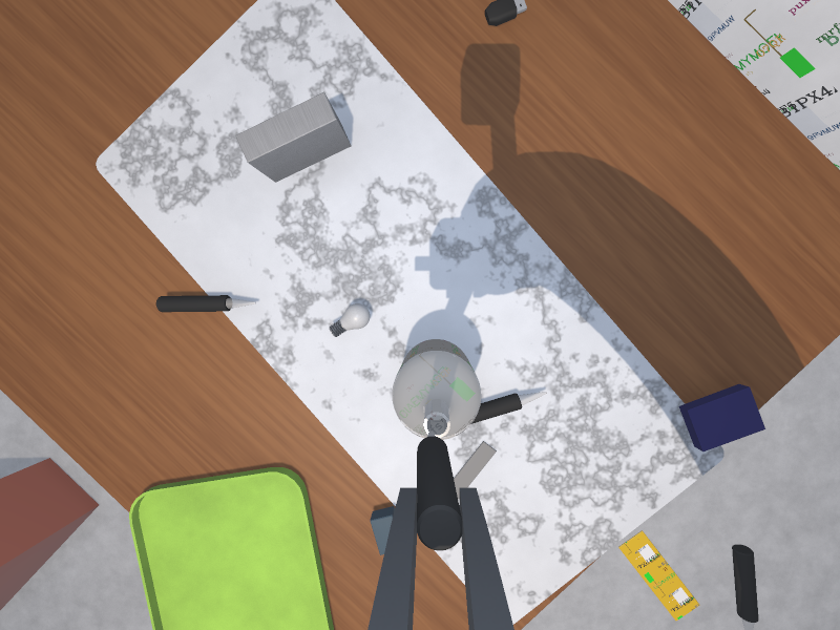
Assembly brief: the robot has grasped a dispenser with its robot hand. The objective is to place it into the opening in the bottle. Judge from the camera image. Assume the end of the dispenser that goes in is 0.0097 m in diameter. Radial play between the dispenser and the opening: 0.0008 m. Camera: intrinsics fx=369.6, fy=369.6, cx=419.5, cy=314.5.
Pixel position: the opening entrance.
(437, 425)
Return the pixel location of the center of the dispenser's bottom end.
(430, 432)
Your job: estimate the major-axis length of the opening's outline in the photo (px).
21 px
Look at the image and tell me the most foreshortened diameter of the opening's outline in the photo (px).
20 px
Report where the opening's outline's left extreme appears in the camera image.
(426, 424)
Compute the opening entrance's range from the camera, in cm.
21.0 cm
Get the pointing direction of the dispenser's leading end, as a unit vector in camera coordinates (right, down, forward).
[-0.01, -0.03, 1.00]
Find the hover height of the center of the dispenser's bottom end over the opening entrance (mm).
1.5 mm
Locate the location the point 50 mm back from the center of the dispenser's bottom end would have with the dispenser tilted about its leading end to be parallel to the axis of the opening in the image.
(429, 478)
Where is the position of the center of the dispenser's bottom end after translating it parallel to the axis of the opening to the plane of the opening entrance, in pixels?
(430, 431)
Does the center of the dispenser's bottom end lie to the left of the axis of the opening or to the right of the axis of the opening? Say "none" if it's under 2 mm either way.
Left
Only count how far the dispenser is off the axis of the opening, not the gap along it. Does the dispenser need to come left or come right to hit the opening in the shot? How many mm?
Right, 3.5 mm
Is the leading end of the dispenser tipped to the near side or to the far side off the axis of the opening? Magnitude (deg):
Far side, 1 degree
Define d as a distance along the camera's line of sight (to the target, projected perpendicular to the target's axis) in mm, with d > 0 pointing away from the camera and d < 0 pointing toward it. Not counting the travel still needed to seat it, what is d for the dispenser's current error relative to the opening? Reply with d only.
3.7
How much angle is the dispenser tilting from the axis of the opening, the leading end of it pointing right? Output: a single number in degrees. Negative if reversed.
-3
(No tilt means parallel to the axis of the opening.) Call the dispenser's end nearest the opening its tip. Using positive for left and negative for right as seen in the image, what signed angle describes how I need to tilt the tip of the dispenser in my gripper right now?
-3°
